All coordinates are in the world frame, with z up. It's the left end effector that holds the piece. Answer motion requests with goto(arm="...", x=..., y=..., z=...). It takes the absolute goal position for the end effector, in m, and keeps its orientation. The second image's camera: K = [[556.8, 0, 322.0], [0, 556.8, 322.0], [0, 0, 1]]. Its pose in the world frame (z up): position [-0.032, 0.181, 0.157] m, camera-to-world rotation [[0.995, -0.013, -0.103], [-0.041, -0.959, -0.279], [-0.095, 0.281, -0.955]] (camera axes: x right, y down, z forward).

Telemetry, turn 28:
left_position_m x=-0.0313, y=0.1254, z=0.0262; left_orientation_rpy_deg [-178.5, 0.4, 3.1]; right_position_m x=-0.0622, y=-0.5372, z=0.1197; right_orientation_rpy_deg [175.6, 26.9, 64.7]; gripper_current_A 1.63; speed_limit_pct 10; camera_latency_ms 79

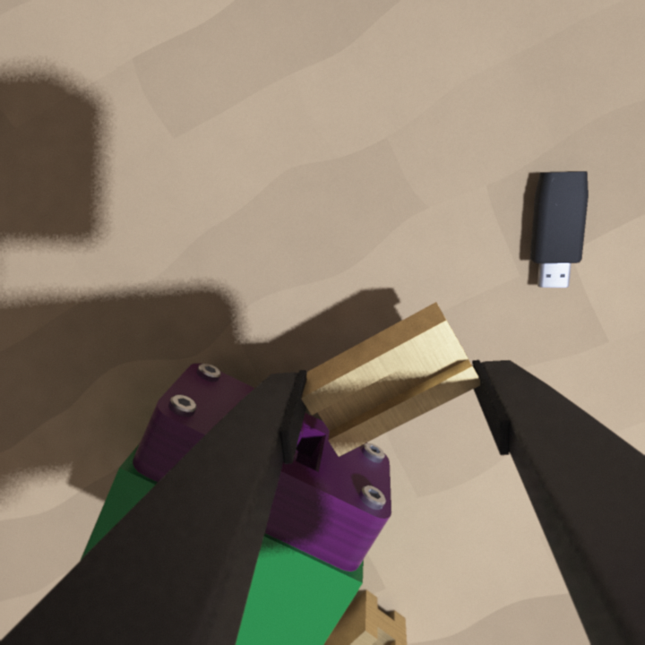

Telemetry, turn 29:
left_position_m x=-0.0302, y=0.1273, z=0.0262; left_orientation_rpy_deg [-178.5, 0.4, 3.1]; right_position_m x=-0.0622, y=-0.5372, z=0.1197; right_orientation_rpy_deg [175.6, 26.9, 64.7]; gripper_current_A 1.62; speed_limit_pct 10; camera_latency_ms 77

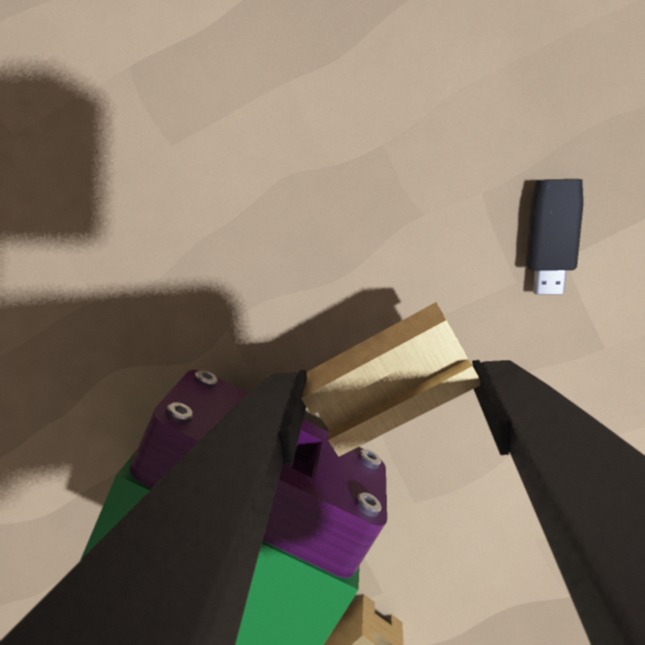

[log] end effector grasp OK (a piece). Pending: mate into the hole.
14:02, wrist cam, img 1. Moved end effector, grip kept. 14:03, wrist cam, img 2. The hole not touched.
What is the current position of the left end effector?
x=-0.0302, y=0.1273, z=0.0262

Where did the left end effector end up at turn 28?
x=-0.0313, y=0.1254, z=0.0262

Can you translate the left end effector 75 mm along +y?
goto(arm="left", x=-0.0302, y=0.2023, z=0.0262)
